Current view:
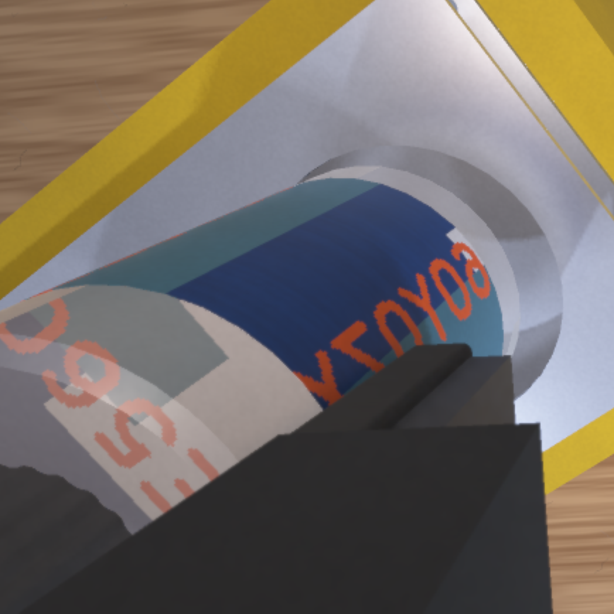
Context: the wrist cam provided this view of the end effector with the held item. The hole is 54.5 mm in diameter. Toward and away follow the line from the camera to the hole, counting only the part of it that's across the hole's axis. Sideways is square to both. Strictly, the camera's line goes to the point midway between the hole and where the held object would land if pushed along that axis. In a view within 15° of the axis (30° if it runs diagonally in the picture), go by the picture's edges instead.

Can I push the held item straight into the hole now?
Not yet. Tilt the held item's rear end 3° toward the bottom of the picture and 2° toward the viewer, pivoting on its leading end. Then push it straight in.
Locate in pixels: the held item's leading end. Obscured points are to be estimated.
(391, 295)
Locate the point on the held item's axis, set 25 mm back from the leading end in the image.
(305, 364)
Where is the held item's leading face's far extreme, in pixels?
(316, 367)
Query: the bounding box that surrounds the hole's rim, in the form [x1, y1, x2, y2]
[262, 145, 563, 427]
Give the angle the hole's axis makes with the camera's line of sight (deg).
32°
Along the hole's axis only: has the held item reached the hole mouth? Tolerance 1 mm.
no
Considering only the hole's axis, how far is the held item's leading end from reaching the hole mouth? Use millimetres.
9 mm
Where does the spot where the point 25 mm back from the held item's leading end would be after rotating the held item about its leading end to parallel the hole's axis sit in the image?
(316, 366)
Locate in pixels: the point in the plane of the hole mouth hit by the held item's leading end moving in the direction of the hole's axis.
(413, 275)
